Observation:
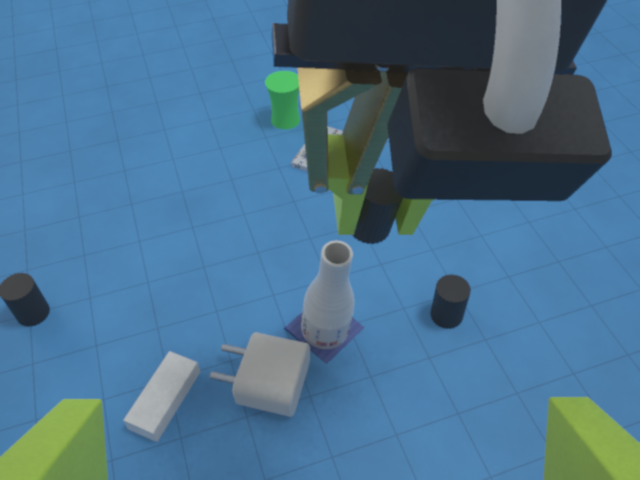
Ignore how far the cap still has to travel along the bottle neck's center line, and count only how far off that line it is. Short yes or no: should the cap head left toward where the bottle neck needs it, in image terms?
Yes
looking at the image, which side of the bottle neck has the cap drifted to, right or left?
right
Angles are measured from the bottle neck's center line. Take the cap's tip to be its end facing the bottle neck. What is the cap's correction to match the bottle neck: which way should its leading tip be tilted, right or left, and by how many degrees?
Right, 3 degrees
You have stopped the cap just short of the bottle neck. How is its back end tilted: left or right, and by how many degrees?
Right, 3°
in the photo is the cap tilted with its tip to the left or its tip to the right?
left
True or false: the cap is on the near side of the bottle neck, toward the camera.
True
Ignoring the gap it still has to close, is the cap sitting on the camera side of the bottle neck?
Yes
